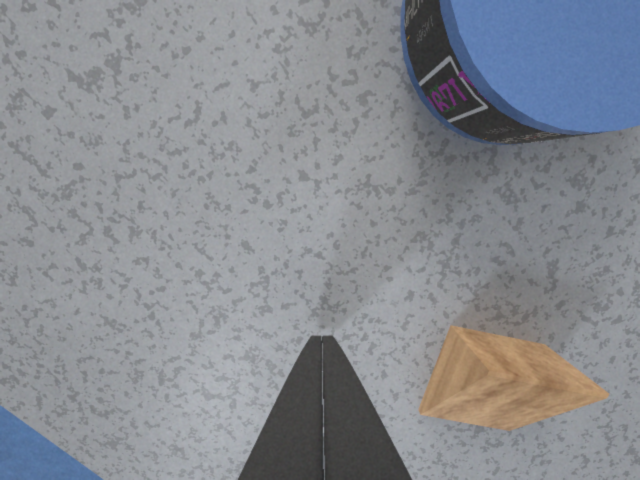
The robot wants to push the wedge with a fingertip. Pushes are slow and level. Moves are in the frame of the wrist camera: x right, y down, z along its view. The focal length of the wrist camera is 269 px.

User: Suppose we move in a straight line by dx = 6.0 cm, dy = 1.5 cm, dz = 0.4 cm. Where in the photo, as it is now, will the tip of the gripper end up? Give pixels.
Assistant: [454, 370]

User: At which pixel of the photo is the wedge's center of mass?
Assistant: [497, 382]

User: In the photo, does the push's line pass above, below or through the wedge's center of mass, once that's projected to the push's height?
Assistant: Through it

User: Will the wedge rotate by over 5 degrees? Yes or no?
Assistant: No

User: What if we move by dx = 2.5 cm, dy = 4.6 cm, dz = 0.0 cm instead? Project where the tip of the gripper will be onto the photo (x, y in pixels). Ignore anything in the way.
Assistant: [378, 446]

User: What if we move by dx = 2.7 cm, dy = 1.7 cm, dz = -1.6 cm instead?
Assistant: [394, 403]

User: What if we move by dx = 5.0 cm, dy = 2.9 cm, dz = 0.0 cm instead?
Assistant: [436, 408]
